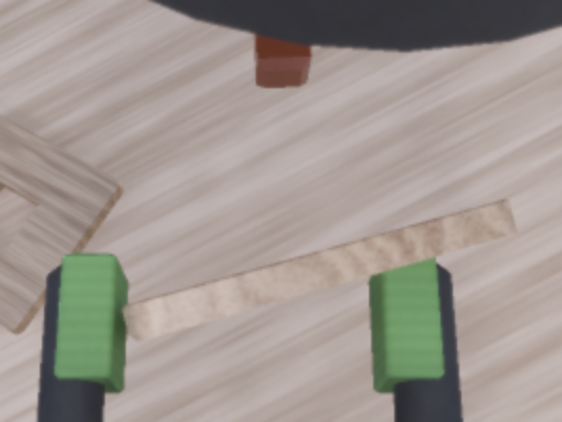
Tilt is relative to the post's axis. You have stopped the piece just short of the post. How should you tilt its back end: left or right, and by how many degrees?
Left, 12°
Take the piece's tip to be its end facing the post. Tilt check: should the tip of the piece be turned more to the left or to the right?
right
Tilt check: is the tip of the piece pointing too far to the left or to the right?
left
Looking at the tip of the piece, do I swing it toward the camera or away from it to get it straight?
Away
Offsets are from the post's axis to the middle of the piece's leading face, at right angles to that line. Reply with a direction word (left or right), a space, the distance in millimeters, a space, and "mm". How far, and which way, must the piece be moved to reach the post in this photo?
right 1.6 mm
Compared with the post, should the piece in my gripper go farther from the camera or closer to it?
It should go closer to the camera.
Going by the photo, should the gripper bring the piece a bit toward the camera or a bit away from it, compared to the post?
A bit toward the camera, 2.7 mm.
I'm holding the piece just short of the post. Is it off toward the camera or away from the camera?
It's off away from the camera.
